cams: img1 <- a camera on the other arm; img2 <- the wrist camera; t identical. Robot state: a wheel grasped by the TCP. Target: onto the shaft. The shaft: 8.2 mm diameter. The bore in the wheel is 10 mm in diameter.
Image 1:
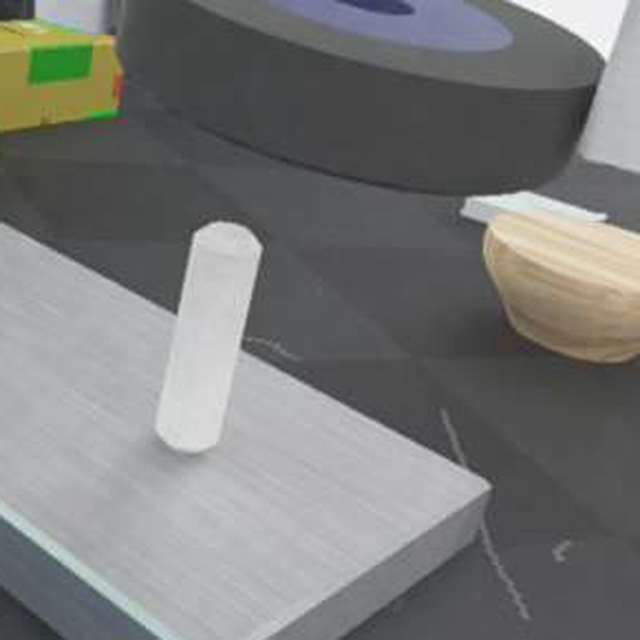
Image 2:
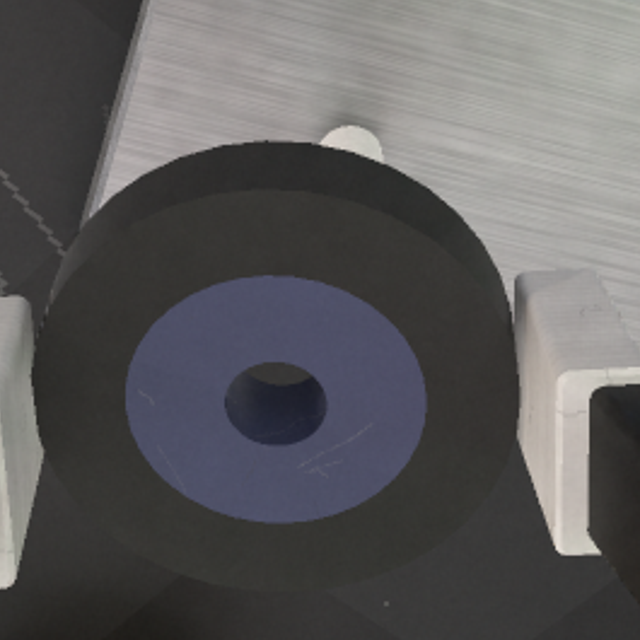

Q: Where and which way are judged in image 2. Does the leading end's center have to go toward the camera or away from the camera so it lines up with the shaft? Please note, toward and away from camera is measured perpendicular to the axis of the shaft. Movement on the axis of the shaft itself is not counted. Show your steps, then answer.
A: Image 2: leading end at (280, 344), shaft at (365, 282)
Image 1: leading end at (335, 97), shaft at (230, 230)
Let g be the gap along the axis, d the offset away from image 2's camera, and s the offset to the right in image 2
s ≈ -9.7 mm
In image 2 it looks 5.2 mm out along the axis: 0.58 g + 0.81 d + 0.03 s = 5.2
In image 1 it looks 15.8 mm out along the axis: 0.94 g + 0.32 d + 0.07 s = 15.8
Solving: g = 20.1 mm, d = -7.6 mm
Final answer: away

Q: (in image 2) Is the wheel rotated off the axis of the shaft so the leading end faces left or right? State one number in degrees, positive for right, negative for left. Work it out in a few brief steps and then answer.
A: Leading end at (280, 344)
10 mm back along its center line: (276, 401)
If it were straight, that would be at (284, 406)
The difference has a component of 7.5 px left
At about 10.24 px/mm, that's 7.5 / 10.24 = 0.7 mm
Its back end leans asin(0.7 / 10) = 4° that way, so its leading end points right
Final answer: 4

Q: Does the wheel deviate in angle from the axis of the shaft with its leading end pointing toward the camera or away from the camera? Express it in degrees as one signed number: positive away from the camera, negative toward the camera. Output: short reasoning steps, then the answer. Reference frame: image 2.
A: Leading end at (280, 344)
10 mm back along its center line: (276, 401)
If it were straight, that would be at (284, 406)
The difference has a component of 6.0 px toward the camera
At about 7.96 px/mm, that's 6.0 / 7.96 = 0.8 mm
Its back end leans asin(0.8 / 10) = 5° that way, so its leading end points away from the camera
Final answer: 5

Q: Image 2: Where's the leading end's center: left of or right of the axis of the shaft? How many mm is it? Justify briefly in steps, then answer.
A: Leading end at (280, 344), shaft at (365, 282)
Gap along the axis ≈ 20.0 mm
Pushed straight on, it lands at (274, 236)
Its miss has a component of 86.2 px left
Scale that way ≈ 8.87 px/mm
Offset = 86.2 / 8.87 = 9.7 mm
Final answer: left, 9.7 mm
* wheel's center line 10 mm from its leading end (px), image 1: (364, 4)
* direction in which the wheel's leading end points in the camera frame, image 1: [-0.19, 0.86, 0.48]
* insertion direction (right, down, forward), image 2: [-0.08, -0.56, 0.82]
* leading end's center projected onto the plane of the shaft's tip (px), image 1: (293, 272)
